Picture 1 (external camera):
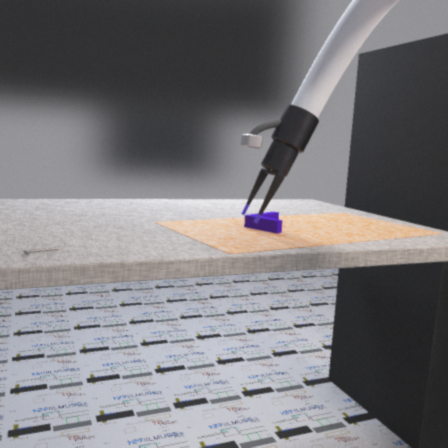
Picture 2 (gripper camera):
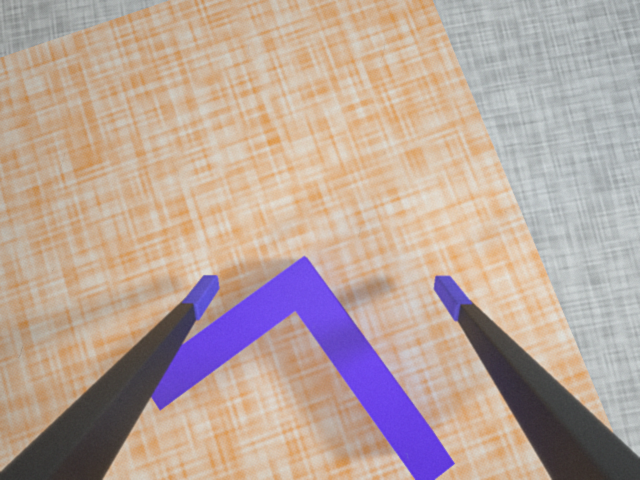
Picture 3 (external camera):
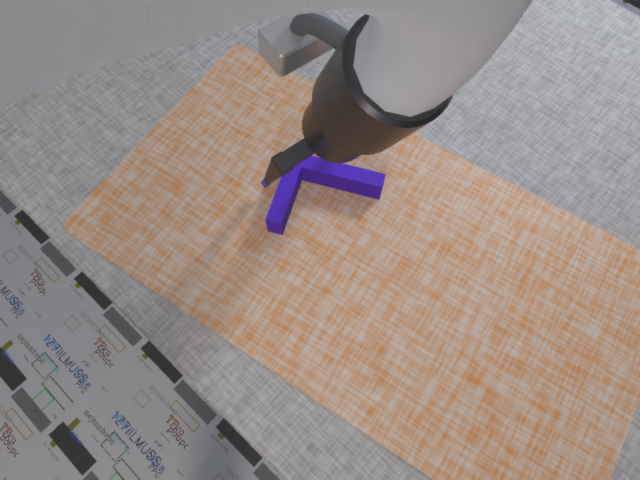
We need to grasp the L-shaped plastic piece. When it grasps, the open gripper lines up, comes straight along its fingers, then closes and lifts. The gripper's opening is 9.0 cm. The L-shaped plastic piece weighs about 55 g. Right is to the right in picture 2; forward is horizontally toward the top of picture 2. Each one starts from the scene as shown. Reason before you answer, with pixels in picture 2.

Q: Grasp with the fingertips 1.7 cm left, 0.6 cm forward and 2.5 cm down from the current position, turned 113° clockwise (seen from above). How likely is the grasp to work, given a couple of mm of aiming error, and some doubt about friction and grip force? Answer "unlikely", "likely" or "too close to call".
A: Open fingertips: [255, 354] and [326, 187]
Their height above the table: -0.9 cm
Way in: a finger hits the L-shaped plastic piece at [188, 370].
Answer: unlikely

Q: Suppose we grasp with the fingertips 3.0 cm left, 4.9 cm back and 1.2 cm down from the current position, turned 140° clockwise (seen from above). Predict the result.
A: Open fingertips: [178, 461] and [337, 326]
Their height above the table: 0.5 cm
Way in: a finger hits the L-shaped plastic piece at [320, 309].
Answer: A finger hits the L-shaped plastic piece on the way in.
